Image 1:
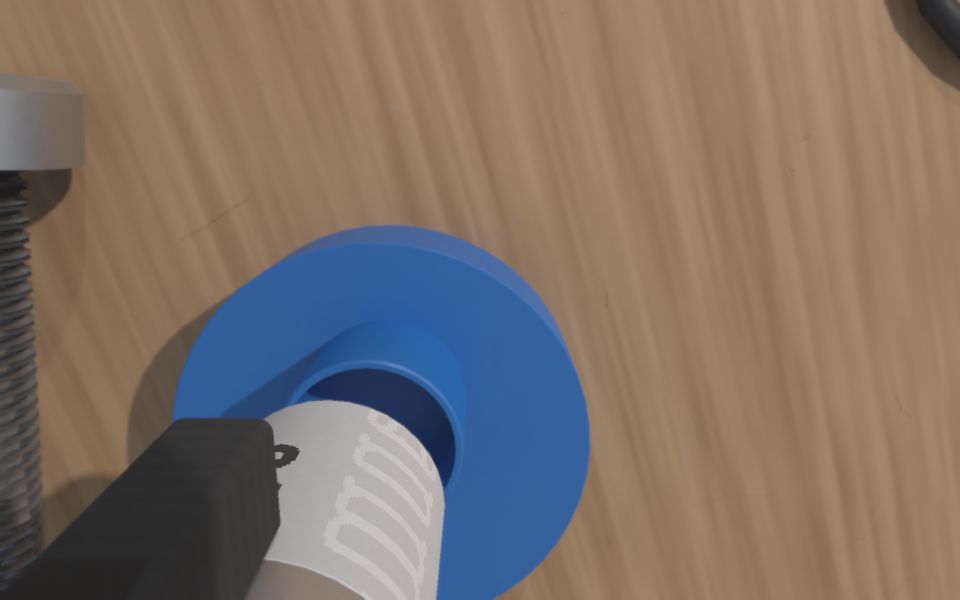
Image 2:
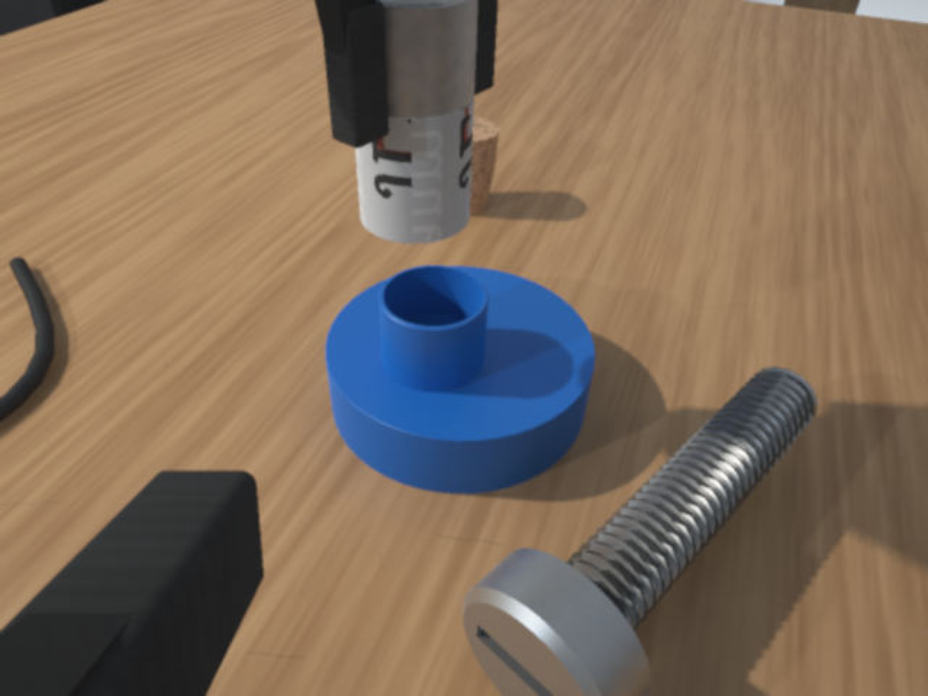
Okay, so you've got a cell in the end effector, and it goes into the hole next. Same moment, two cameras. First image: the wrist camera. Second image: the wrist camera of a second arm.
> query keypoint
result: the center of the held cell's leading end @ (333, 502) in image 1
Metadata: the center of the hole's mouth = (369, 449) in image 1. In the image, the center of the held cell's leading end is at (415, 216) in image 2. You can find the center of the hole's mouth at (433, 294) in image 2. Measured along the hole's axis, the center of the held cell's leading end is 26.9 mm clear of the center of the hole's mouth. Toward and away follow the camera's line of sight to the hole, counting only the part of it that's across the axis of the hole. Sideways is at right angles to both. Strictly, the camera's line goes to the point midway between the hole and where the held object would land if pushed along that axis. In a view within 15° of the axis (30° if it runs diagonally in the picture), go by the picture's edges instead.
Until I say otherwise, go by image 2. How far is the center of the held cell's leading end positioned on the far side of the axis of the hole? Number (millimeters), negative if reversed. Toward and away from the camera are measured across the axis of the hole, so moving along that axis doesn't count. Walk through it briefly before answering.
Image 2: leading end at (415, 216), hole at (433, 294)
Image 1: leading end at (333, 502), hole at (369, 449)
Let g be the gap along the axis, d the offset away from image 2's camera, and s the offset to the right in image 2
s ≈ -4.5 mm
In image 2 it looks 18.8 mm out along the axis: 0.81 g + 0.59 d + 0.01 s = 18.8
In image 1 it looks -2.0 mm across the axis (right is positive): 0.86 d - 0.5 s = -2.0
Solving: g = 26.9 mm, d = -4.9 mm
=> -4.9
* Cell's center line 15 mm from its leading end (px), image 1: (302, 584)
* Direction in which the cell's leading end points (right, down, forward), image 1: [0.00, -0.25, 0.97]
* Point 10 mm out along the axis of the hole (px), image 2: (433, 263)
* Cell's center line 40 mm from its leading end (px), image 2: (412, 41)
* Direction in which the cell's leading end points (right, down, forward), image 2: [-0.03, 0.76, 0.65]
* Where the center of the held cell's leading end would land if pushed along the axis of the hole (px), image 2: (416, 306)
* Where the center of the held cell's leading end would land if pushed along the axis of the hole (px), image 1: (369, 410)
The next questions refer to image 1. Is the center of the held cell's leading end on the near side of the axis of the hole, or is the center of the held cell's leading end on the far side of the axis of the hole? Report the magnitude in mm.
Near side, 6.4 mm
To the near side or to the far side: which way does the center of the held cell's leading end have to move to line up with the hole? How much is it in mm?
Far side, 6.4 mm
